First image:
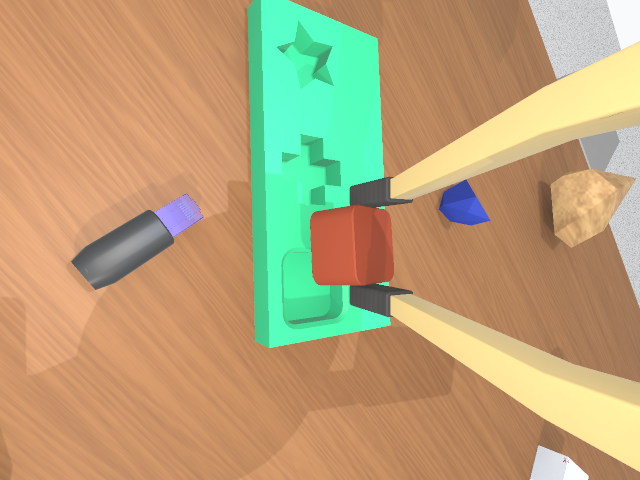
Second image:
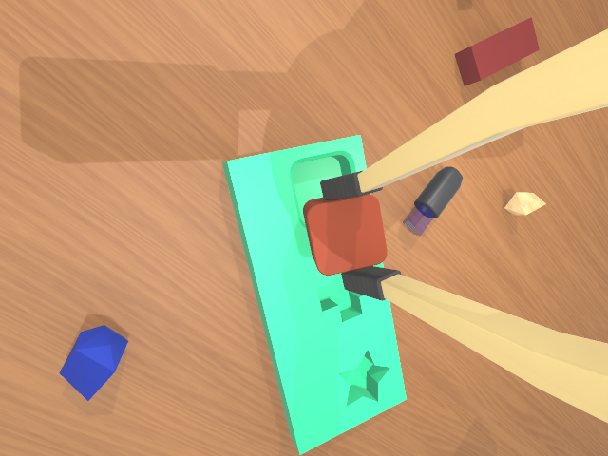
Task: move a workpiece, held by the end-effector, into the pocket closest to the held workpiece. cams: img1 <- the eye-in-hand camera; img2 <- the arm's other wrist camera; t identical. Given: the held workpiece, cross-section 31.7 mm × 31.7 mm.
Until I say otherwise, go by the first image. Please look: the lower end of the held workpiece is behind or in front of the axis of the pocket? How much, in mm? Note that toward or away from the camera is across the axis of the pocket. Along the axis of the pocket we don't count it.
2 mm behind

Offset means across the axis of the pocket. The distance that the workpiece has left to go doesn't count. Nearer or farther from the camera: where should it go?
nearer

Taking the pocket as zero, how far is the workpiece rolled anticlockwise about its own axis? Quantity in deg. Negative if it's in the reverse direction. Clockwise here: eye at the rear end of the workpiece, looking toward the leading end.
0

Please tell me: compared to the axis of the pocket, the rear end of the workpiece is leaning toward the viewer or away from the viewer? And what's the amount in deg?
17° away

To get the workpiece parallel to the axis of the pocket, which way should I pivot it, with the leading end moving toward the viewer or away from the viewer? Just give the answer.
away

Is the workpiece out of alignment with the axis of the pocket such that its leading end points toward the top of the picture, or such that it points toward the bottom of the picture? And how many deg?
2° down

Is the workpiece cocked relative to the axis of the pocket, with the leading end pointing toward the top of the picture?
no

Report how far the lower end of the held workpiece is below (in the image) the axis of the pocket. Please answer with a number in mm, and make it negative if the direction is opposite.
-18

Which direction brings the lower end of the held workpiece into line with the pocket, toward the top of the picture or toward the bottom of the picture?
down
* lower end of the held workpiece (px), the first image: [333, 248]
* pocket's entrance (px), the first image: [316, 286]
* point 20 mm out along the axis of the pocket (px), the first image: [342, 288]
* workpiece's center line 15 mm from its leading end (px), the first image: [361, 245]
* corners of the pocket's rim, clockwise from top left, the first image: [284, 252], [343, 250], [345, 317], [286, 326]
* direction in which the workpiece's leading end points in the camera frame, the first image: [-0.77, 0.08, 0.63]
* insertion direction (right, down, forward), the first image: [-0.55, 0.07, 0.83]
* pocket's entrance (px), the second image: [327, 190]
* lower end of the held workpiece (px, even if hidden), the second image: [338, 226]
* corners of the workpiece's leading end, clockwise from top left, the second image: [301, 202], [363, 189], [374, 249], [314, 262]
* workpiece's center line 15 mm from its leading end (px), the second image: [344, 232]
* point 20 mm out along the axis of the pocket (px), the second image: [346, 190]
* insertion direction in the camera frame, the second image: [-0.36, -0.10, 0.93]
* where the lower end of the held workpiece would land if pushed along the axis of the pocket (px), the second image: [329, 224]
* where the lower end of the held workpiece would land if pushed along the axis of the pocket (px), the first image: [320, 249]
